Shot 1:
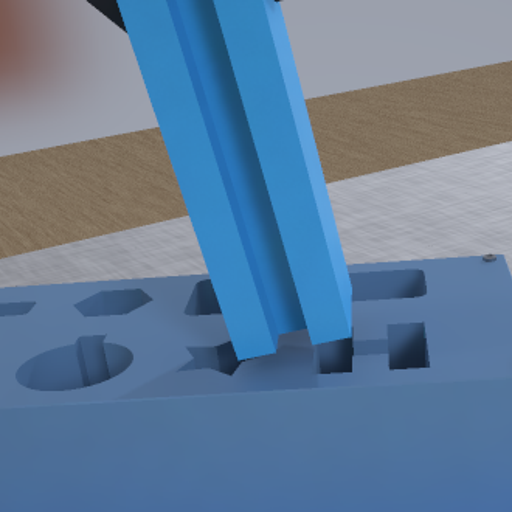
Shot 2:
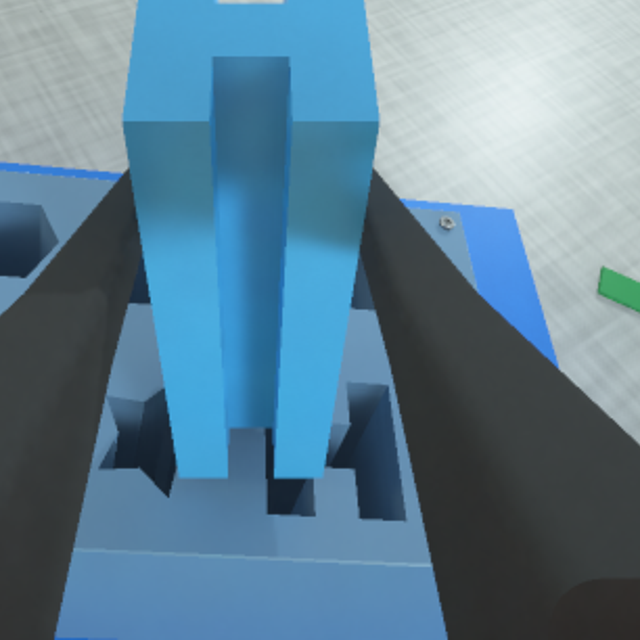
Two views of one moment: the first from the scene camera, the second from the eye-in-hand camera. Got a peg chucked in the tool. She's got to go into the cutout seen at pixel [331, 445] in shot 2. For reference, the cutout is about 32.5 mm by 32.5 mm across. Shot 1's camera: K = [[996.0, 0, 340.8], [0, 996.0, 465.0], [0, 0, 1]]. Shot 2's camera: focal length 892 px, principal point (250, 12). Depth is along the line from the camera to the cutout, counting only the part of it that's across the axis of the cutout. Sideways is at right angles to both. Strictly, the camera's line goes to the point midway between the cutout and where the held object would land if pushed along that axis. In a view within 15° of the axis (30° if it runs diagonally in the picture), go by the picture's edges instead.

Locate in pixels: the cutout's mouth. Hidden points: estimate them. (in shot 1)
(370, 347)

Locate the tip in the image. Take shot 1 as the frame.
(297, 322)

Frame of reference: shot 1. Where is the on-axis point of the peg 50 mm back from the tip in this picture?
(247, 154)

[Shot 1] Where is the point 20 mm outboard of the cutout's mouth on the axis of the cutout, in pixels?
(365, 280)

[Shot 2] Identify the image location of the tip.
(250, 405)

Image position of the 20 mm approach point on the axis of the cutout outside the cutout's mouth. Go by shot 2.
(350, 405)

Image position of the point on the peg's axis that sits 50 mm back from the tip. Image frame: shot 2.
(250, 303)

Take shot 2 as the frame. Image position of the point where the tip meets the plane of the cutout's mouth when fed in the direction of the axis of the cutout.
(246, 418)

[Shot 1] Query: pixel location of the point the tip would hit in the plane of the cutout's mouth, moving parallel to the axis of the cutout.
(299, 344)

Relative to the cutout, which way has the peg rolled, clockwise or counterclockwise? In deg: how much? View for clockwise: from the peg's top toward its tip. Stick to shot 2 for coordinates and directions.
0 degrees

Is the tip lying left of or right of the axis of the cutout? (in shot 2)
left

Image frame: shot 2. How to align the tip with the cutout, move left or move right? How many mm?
right, 21.0 mm

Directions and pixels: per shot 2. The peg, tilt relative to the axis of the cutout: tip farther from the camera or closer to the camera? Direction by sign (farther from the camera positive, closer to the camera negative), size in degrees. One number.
8

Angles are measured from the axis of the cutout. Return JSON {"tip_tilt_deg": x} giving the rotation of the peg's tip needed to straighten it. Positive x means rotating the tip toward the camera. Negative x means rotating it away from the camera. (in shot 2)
{"tip_tilt_deg": 8}

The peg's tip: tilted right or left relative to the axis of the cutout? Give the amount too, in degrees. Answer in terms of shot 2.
right, 7 degrees

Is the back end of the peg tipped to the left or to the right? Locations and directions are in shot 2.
left

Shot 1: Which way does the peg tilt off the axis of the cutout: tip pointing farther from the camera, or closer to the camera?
farther
